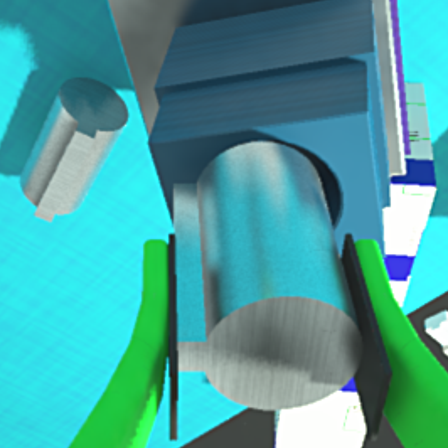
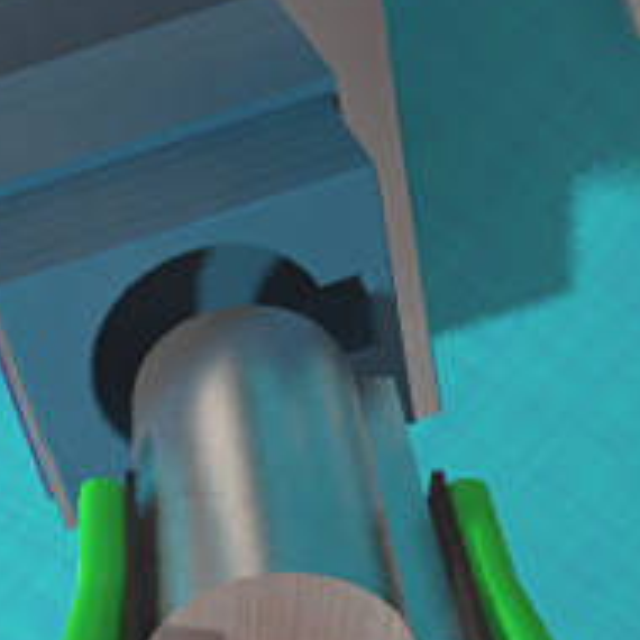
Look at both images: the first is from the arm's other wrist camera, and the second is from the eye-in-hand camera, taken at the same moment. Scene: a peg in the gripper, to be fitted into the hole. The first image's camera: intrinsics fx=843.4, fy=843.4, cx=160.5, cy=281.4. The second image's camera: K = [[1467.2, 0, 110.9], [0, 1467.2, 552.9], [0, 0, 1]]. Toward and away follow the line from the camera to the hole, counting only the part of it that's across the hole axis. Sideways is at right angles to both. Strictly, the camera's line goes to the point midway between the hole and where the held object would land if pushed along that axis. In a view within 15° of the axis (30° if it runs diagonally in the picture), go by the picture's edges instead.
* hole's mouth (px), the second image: [217, 361]
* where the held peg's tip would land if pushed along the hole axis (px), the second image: [236, 385]
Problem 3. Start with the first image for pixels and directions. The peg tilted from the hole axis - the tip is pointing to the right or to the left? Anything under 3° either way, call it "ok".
left
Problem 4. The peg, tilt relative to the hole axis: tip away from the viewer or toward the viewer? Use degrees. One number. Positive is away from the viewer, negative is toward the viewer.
1
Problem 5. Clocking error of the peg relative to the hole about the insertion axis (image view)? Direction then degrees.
CW 15 deg
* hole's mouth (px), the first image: [269, 202]
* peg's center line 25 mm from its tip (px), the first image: [268, 267]
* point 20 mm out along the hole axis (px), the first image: [263, 256]
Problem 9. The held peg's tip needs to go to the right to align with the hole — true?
yes
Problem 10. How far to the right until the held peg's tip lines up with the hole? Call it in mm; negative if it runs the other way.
2.9
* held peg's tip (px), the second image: [243, 401]
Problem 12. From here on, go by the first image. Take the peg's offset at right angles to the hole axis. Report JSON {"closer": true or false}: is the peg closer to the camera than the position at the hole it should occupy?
{"closer": true}
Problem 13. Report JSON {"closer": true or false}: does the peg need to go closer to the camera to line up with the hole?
{"closer": false}
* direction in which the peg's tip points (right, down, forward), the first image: [0.00, -0.64, 0.77]
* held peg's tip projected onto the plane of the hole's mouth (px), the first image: [258, 187]
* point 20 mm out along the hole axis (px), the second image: [254, 448]
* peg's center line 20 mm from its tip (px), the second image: [255, 496]
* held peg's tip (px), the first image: [257, 197]
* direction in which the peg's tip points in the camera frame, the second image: [0.00, -0.64, 0.77]
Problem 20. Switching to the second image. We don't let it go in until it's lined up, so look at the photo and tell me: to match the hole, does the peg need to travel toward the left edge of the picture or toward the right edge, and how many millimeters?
Toward the left edge, 1.0 mm
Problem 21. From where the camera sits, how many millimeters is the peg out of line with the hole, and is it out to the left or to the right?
1.0 mm, to the right
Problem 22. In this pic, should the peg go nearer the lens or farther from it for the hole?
Nearer
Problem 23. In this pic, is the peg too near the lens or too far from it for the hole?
Too far
